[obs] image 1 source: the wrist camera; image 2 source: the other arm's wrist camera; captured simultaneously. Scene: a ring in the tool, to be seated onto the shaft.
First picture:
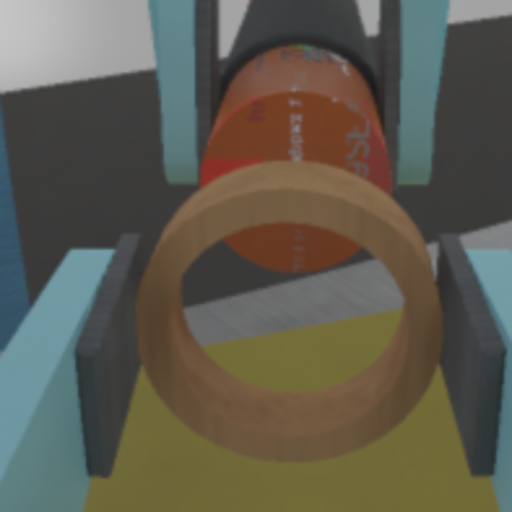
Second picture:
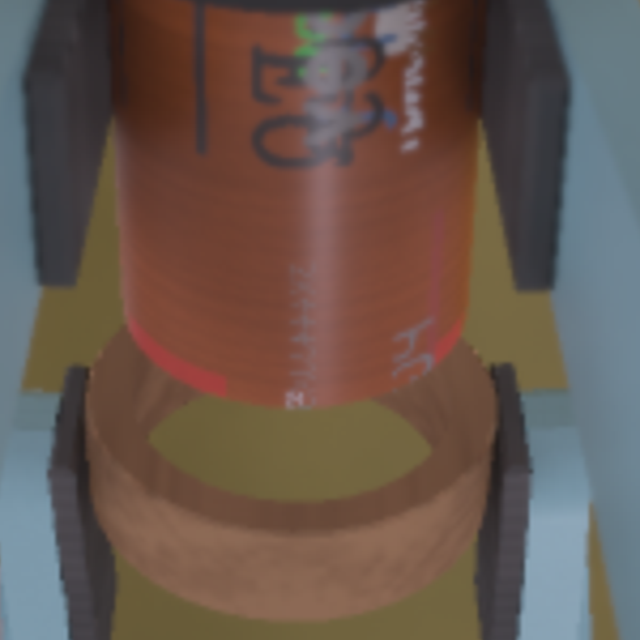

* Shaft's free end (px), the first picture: (296, 184)
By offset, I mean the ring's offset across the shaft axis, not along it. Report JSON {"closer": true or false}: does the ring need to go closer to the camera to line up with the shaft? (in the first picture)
{"closer": true}
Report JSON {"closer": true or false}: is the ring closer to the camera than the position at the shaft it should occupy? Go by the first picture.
{"closer": false}
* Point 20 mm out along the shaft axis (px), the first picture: (293, 244)
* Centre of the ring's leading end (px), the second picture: (292, 392)
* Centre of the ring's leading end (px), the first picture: (292, 296)
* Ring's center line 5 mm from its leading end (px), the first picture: (290, 315)
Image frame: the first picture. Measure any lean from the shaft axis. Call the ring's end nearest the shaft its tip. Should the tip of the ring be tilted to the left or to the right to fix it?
The tip should be tilted to the left.
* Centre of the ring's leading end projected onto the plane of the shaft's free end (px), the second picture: (292, 231)
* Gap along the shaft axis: 16 mm
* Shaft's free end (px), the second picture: (295, 296)
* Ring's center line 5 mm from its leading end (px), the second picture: (290, 437)
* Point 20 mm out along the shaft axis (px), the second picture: (294, 497)
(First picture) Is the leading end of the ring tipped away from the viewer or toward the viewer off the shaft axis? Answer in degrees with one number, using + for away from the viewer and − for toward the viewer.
0
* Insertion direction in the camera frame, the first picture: [-0.01, -0.21, 0.98]
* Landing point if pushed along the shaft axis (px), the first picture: (294, 243)
